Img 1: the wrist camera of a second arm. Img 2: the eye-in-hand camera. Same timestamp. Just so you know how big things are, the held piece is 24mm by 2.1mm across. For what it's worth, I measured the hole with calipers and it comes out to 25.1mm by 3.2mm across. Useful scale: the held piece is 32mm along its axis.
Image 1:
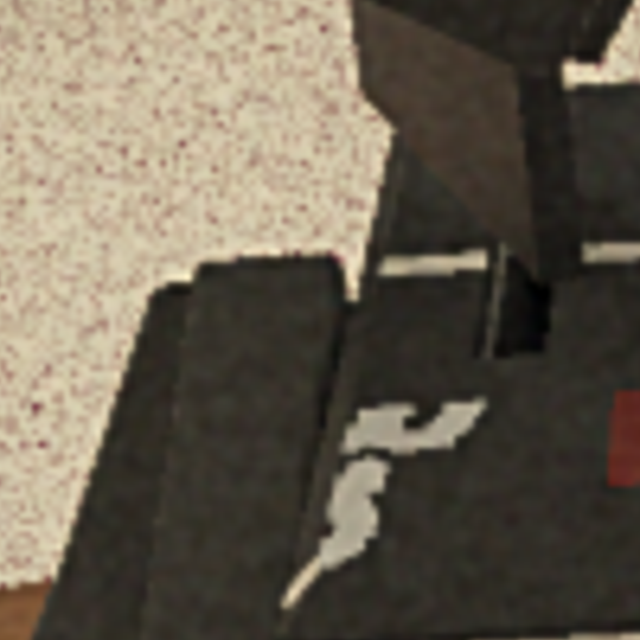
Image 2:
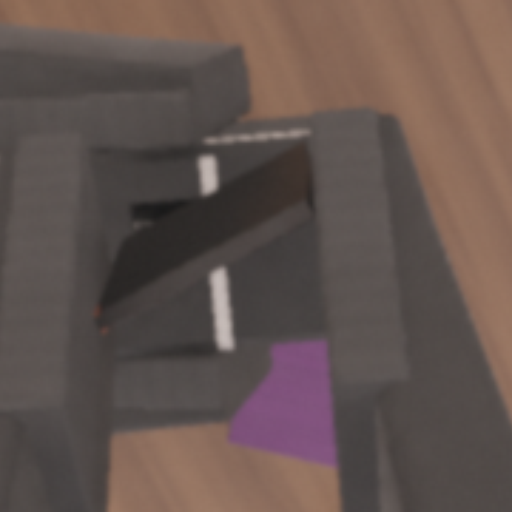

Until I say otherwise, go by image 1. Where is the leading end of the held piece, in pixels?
(467, 182)
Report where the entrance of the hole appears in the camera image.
(526, 231)
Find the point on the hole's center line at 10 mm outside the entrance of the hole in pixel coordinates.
(501, 26)
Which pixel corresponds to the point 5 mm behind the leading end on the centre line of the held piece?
(454, 78)
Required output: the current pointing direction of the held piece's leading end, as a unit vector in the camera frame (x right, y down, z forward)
[0.08, 0.88, 0.47]
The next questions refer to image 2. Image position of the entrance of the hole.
(235, 208)
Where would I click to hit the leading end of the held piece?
(217, 197)
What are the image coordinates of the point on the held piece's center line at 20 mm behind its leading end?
(209, 237)
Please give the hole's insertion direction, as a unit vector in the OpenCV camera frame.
[0.02, -0.23, 0.97]
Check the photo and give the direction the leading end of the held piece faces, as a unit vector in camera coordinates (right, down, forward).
[0.02, -0.23, 0.97]
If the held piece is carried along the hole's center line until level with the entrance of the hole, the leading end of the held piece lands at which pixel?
(218, 191)
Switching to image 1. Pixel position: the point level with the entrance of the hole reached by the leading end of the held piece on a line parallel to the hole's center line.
(476, 252)
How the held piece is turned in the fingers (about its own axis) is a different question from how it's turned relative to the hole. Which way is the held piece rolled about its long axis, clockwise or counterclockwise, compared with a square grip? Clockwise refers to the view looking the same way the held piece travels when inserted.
counterclockwise
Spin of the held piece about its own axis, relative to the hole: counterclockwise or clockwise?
counterclockwise
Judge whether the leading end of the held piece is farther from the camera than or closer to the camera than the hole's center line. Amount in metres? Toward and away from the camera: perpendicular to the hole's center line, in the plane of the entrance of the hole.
0.002 m closer
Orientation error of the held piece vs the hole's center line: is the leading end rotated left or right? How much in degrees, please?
0°
